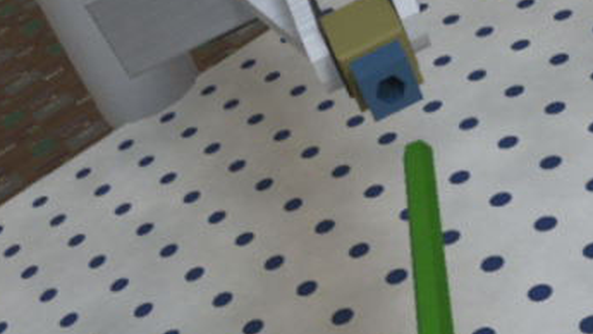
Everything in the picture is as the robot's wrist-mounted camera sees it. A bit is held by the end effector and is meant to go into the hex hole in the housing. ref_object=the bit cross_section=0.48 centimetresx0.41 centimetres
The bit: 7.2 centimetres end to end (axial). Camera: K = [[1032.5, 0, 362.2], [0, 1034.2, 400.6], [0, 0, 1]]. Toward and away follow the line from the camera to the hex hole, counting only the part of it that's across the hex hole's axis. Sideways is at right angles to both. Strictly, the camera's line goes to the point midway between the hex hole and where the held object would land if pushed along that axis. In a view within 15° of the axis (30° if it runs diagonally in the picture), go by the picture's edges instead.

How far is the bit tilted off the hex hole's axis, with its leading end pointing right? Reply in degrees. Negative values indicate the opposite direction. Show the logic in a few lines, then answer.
Leading end at (417, 151)
30 mm back along its center line: (430, 276)
If it were straight, that would be at (470, 262)
The difference has a component of 43.0 px left
At about 7.61 px/mm, that's 43.0 / 7.61 = 5.7 mm
Its tail end leans asin(5.7 / 30) = 11° that way, so its leading end points right
So: +11

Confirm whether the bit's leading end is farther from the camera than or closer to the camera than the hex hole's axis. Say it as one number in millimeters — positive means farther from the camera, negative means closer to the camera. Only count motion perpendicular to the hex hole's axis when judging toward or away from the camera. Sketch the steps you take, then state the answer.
Leading end at (417, 151), hex hole at (390, 90)
Gap along the axis ≈ 12.6 mm
Pushed straight in, it lands at (399, 113)
Its miss has a component of 25.0 px farther from the camera
Scale that way ≈ 5.61 px/mm
Offset = 25.0 / 5.61 = 4.5 mm
So: +4.5
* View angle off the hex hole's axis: 28°
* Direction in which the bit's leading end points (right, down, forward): [-0.02, -0.72, 0.69]
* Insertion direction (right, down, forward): [-0.20, -0.66, 0.73]
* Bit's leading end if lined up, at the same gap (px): (408, 127)
